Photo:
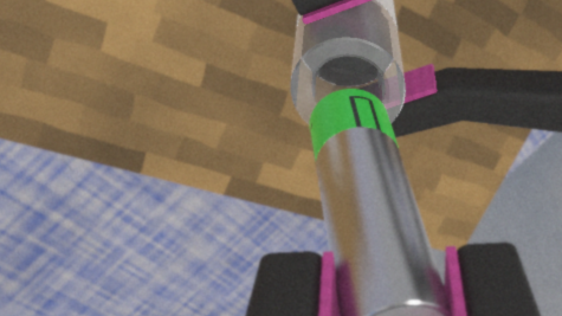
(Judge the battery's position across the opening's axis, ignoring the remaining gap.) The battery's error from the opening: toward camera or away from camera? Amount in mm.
Toward camera, 3.6 mm.

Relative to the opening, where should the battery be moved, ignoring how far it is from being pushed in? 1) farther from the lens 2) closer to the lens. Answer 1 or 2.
1

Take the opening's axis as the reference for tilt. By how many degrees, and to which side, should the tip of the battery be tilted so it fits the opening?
7° to the right

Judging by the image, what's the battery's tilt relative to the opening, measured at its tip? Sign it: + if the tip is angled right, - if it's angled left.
-7°

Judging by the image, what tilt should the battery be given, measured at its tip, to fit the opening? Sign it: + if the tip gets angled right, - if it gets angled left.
7°
